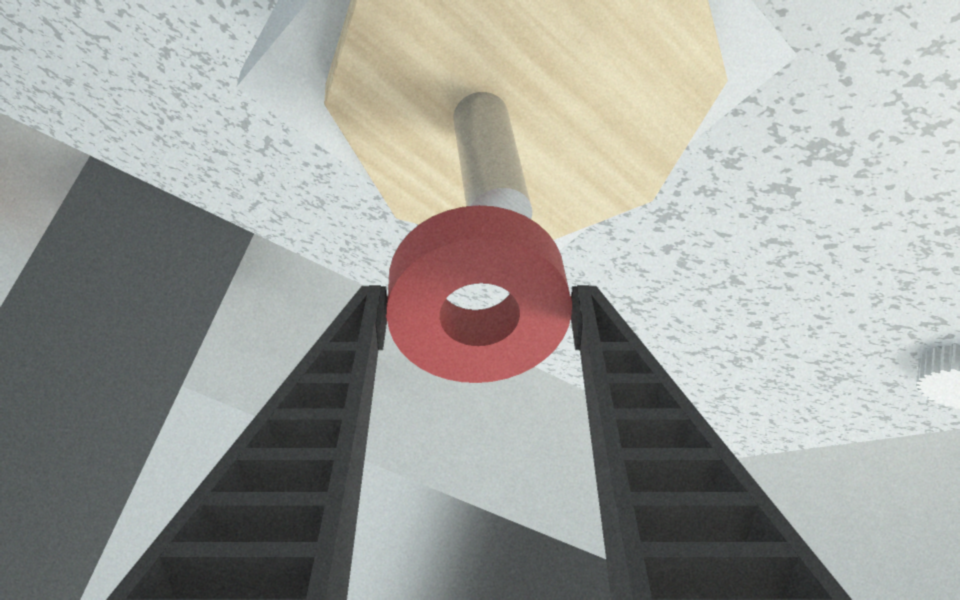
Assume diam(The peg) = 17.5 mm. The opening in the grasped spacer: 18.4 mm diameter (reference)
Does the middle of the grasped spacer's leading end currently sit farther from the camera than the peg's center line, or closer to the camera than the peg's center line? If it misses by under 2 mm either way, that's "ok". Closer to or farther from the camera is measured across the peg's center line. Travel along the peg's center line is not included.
Closer
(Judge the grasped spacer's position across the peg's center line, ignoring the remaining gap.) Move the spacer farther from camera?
Yes
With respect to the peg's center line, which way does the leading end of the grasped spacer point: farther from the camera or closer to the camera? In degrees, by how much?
Farther, 3.8°
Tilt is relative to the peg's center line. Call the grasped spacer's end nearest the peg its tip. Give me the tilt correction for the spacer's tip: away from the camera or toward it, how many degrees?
Toward the camera, 3.8°
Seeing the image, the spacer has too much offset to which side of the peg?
The left
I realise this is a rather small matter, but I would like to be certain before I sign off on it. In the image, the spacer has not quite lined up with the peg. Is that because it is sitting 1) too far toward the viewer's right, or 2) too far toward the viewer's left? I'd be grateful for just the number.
2
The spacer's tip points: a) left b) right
b
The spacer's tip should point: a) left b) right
a
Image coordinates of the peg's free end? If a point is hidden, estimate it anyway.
[500, 215]
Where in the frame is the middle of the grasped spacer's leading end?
[476, 279]
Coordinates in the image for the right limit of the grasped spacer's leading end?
[563, 266]
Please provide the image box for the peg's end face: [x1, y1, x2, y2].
[468, 188, 532, 240]
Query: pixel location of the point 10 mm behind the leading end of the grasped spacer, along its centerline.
[478, 305]
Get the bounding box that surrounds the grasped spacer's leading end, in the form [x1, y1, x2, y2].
[388, 204, 563, 345]
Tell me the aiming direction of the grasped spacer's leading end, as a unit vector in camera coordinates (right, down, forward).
[-0.05, -0.62, 0.78]
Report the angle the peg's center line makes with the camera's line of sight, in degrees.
36.7°
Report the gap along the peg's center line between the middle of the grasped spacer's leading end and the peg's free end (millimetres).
29.0 mm
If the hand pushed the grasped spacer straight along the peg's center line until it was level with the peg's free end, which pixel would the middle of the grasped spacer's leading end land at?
[466, 209]
